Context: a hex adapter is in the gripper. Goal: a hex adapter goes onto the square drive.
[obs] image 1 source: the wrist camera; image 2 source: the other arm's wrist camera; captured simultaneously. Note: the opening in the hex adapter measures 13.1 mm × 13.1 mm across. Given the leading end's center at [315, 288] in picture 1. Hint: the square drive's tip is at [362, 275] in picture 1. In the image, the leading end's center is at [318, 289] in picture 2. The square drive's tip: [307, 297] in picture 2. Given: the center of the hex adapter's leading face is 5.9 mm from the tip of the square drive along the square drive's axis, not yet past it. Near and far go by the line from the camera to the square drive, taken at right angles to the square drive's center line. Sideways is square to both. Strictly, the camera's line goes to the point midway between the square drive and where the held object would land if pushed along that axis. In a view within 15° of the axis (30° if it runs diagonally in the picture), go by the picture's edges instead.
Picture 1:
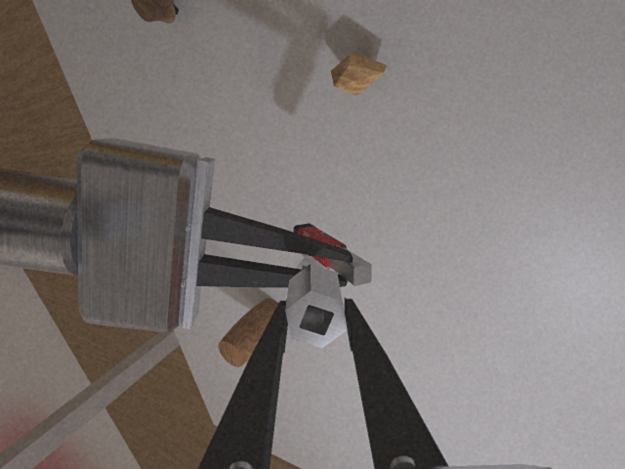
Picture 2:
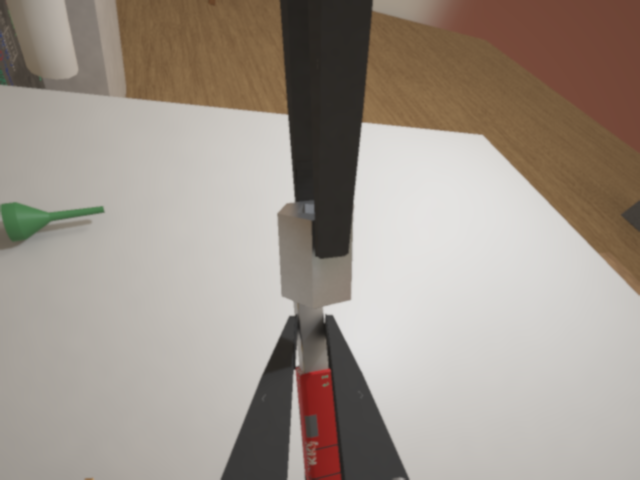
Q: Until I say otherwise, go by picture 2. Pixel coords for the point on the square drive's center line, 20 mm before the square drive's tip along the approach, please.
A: [303, 257]
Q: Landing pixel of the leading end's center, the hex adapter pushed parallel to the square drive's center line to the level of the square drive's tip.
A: [319, 304]
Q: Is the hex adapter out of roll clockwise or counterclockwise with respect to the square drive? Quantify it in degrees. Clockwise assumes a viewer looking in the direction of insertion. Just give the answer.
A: 22 deg clockwise
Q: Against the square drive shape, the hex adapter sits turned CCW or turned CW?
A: CW
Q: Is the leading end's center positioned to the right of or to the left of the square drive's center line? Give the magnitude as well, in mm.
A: 5.3 mm right
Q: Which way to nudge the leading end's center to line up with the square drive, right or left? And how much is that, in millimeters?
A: 5.3 mm left
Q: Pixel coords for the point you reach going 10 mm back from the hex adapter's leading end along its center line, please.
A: [318, 266]
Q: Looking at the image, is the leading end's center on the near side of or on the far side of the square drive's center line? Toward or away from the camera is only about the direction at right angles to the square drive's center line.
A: Near side
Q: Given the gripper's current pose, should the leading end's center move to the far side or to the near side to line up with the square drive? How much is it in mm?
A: 34.4 mm to the far side
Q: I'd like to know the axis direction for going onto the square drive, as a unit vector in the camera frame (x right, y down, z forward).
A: [0.10, 0.99, -0.07]
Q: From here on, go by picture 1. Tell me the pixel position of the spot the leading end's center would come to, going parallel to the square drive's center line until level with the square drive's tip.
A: [311, 284]
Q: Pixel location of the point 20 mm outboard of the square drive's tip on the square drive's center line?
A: [382, 288]
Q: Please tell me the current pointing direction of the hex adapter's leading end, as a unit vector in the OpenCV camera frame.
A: [-0.01, -0.30, 0.96]
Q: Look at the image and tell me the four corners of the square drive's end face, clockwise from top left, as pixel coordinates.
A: [353, 267], [371, 263], [371, 282], [353, 286]
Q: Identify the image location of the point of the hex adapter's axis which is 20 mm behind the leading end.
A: [316, 306]
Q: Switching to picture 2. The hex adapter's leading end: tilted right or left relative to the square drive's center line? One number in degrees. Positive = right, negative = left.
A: -4
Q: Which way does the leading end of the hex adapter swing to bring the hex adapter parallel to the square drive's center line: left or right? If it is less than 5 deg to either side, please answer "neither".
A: neither
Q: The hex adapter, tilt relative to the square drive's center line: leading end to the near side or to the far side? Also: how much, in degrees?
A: 24 deg to the far side
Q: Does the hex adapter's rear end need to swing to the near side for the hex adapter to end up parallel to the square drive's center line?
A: No
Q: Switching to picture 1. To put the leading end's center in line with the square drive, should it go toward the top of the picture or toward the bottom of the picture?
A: Up
